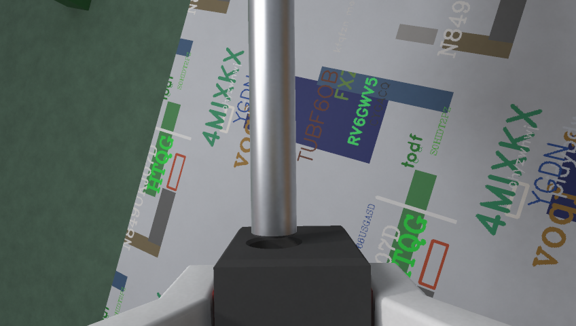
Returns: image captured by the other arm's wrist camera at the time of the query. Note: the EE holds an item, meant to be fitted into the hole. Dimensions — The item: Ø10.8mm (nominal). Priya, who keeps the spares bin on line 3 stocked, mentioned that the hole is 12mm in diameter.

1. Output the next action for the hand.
It's lined up and straight, so guide it straight in.
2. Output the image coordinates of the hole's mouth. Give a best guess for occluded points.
(274, 241)
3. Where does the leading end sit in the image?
(274, 233)
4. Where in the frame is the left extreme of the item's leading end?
(253, 234)
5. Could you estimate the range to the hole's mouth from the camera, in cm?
9.4 cm
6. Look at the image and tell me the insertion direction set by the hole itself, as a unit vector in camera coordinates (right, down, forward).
[0.01, 1.00, 0.04]
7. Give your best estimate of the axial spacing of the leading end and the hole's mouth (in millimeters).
2.0 mm
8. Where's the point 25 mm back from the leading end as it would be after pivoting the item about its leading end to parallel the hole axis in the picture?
(272, 128)
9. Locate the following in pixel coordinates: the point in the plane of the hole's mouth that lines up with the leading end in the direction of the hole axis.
(274, 242)
